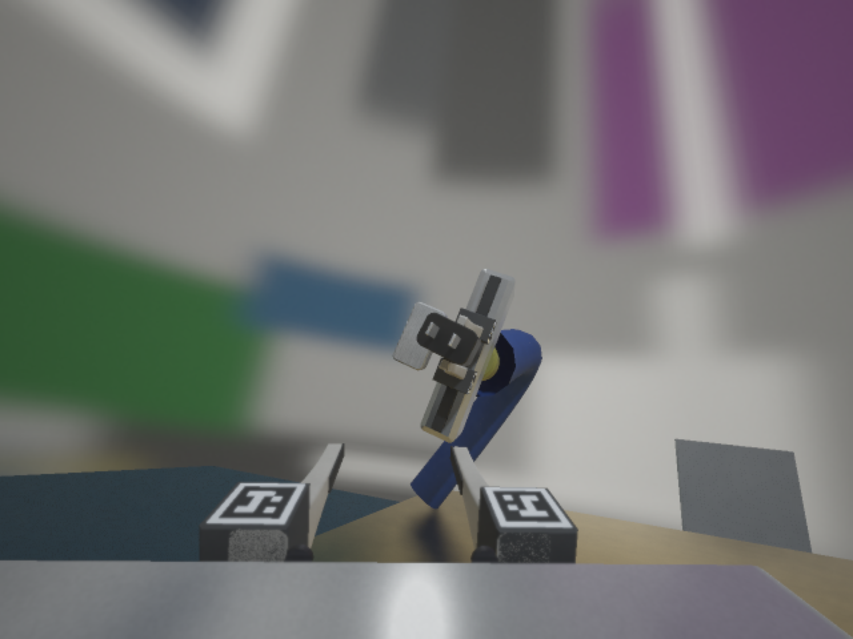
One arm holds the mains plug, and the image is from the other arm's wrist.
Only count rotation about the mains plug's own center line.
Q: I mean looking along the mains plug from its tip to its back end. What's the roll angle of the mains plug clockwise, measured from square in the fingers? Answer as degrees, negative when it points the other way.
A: 6
